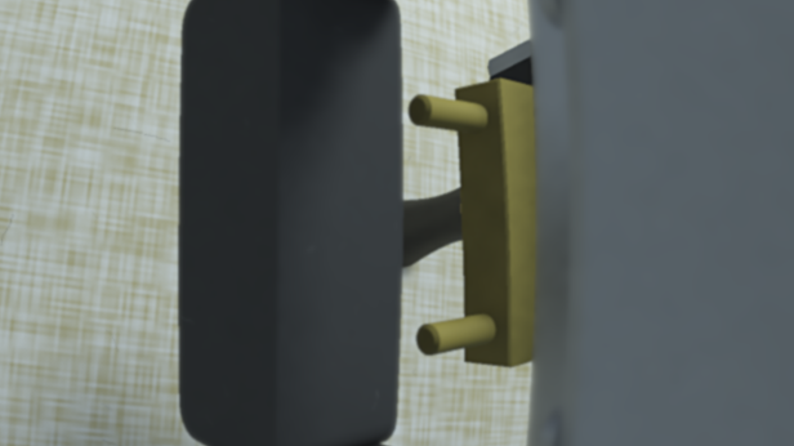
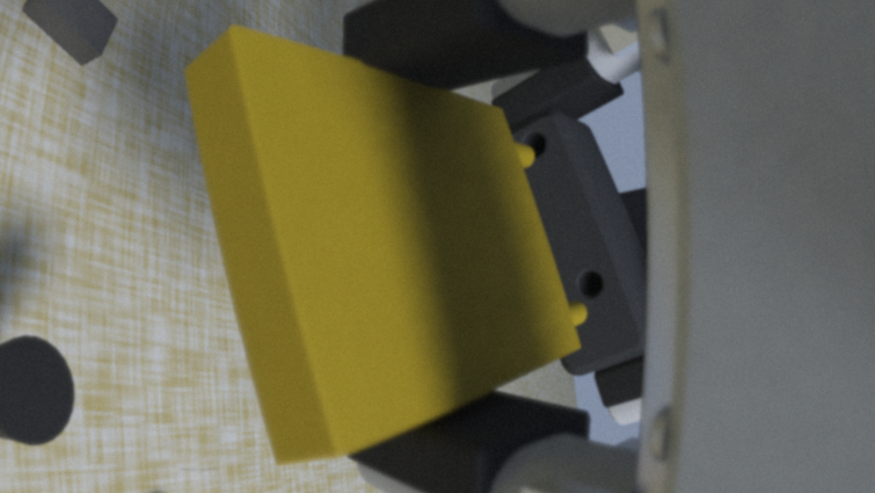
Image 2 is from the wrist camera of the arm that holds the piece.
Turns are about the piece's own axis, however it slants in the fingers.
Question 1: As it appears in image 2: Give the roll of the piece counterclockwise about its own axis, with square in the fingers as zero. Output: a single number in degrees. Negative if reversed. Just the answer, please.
+19
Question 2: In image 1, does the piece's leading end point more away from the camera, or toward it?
Toward
